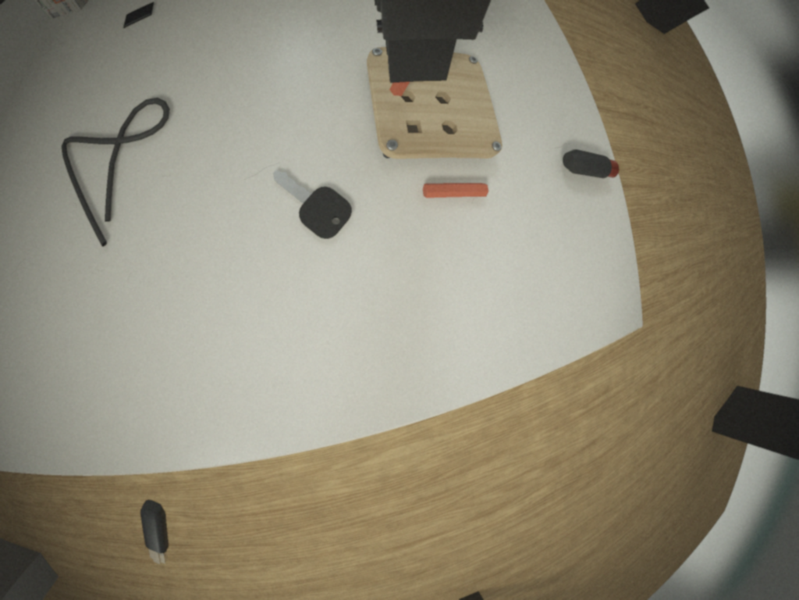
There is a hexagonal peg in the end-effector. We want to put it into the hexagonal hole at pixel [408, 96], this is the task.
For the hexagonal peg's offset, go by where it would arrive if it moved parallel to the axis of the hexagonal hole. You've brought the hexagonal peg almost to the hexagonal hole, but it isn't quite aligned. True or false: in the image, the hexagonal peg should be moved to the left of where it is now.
False
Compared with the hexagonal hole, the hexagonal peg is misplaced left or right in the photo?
Left
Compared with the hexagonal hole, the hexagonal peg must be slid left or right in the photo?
Right
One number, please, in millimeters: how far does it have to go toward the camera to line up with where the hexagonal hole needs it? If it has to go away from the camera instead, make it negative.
-4.7 mm
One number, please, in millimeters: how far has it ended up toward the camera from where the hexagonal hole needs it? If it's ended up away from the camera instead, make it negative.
+4.7 mm
